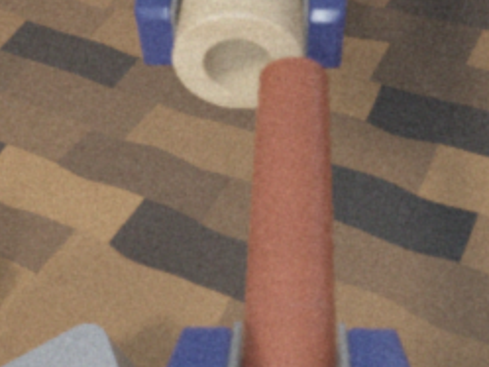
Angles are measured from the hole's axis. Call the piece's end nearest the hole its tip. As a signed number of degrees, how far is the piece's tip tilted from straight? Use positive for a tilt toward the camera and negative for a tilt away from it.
+2.6°

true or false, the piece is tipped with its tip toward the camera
true

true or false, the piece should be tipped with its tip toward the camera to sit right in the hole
false

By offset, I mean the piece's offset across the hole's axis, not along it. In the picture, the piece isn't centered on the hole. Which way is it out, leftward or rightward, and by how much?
Rightward, 10 mm
